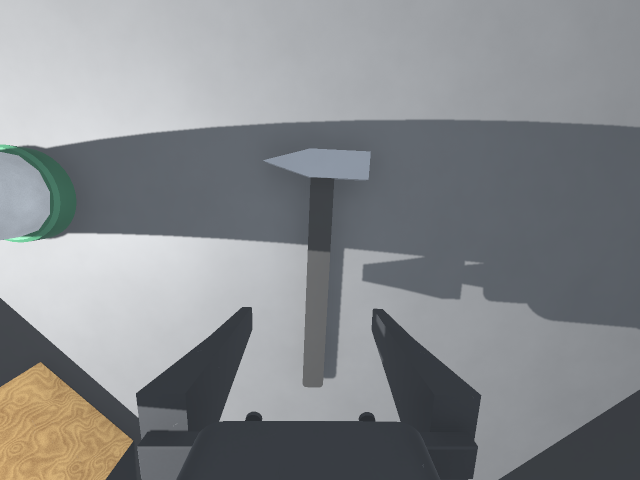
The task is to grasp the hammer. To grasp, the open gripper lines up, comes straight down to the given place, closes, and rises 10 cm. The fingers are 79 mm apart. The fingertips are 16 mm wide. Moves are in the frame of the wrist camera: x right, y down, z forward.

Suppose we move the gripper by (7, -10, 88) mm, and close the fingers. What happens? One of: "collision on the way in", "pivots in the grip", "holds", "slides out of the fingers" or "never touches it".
never touches it

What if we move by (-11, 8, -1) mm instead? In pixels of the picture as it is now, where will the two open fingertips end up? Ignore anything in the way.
(235, 330) and (356, 331)

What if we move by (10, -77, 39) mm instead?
(277, 207) and (375, 209)

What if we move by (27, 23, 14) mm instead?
(295, 344) and (405, 345)

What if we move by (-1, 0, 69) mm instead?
(270, 295) and (356, 296)

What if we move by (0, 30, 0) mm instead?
(252, 363) and (372, 364)

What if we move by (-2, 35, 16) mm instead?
(254, 359) and (364, 360)

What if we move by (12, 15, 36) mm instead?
(279, 322) and (378, 323)

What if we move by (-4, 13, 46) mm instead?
(261, 317) and (356, 318)
